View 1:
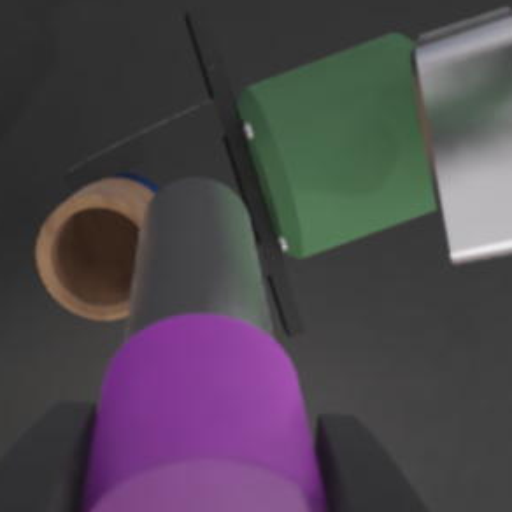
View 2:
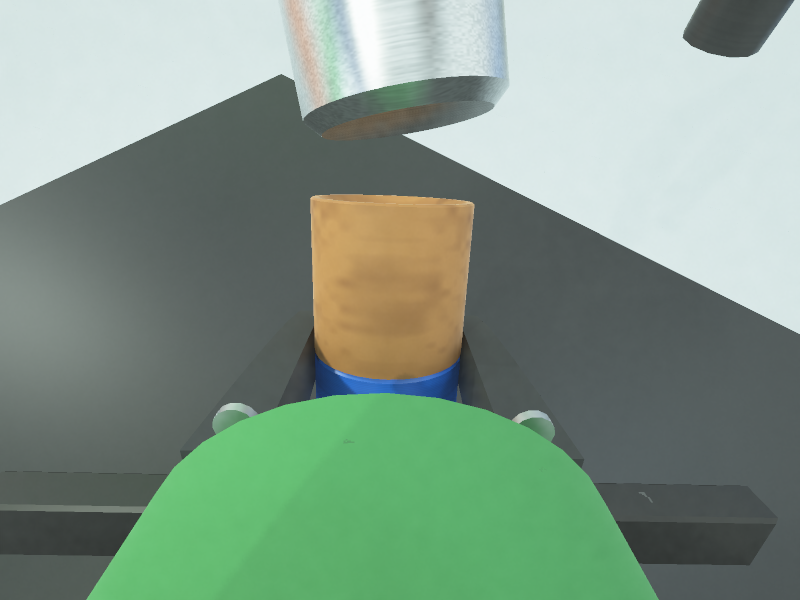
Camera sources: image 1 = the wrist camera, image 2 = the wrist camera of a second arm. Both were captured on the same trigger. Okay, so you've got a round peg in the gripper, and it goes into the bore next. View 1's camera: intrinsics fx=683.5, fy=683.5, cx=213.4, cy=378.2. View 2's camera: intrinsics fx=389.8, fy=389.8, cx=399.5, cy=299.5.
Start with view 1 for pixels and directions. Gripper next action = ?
Swing the round peg's tail end 2.6 degrees left and 10.8 degrees toward the top of the picture, pivoting on its tip. Shift the round peg 27 mm left and 11 mm toward the bottom of the picture. Then push it straight in.
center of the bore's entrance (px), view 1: [99, 260]
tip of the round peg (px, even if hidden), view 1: [195, 229]
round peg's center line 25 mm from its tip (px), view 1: [197, 272]
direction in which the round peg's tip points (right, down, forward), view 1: [-0.03, -0.57, 0.82]
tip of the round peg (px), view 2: [406, 123]
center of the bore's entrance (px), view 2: [392, 199]
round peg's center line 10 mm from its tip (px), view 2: [395, 41]
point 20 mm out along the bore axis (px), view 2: [396, 97]
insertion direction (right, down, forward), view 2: [-0.04, 0.95, 0.30]
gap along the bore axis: 12 mm
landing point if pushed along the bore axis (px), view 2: [403, 209]
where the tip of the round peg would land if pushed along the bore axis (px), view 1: [197, 220]
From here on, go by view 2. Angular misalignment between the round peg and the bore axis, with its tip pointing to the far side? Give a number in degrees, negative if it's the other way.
-0.9
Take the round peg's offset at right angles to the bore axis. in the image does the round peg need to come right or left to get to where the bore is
left
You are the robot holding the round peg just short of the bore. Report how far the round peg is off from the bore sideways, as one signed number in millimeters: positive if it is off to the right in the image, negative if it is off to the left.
+2 mm
